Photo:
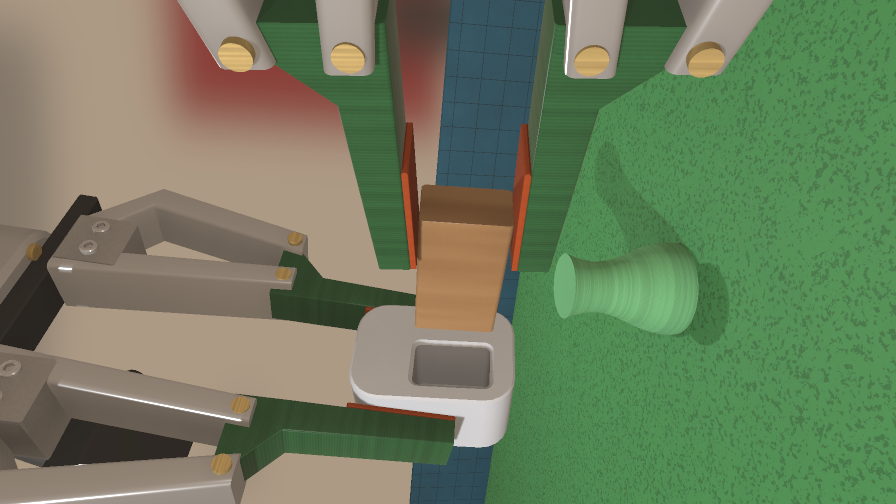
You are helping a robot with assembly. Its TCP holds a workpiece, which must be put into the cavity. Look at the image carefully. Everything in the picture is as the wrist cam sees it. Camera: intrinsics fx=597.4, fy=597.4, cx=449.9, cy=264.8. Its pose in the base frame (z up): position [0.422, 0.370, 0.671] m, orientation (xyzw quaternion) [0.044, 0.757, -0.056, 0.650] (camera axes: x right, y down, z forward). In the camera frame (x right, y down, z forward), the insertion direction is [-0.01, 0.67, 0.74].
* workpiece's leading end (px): (454, 311)
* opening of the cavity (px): (451, 363)
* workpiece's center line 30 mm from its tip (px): (464, 225)
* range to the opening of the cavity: 16.2 cm
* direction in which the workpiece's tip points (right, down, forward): [-0.07, 0.67, 0.74]
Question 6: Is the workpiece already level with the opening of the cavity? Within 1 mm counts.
no
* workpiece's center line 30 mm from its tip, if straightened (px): (456, 224)
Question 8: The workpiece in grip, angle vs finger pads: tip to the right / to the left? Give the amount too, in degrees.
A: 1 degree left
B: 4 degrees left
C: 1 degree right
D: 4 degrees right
B
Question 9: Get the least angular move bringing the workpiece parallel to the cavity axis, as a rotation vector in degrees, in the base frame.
[-2, 3, 1]
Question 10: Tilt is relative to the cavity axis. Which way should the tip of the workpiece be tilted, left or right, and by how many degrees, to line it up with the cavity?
Right, 3 degrees
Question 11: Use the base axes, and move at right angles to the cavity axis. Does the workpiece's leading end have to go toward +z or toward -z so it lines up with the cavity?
+z
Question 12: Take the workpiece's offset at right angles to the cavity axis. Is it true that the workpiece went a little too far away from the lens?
Yes
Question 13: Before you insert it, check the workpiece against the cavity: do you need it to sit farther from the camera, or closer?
Closer
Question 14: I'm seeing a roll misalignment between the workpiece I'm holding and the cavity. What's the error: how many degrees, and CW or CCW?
2° CCW
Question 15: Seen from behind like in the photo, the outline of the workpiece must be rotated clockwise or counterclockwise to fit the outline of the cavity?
clockwise
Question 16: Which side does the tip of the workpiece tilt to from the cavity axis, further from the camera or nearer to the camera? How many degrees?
0 degrees
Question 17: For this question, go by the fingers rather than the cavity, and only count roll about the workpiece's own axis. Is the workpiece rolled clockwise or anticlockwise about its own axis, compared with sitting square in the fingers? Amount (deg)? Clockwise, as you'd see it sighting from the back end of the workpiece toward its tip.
0 degrees
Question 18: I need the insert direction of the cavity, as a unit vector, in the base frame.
[0.82, 0.56, -0.12]
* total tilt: 3 degrees
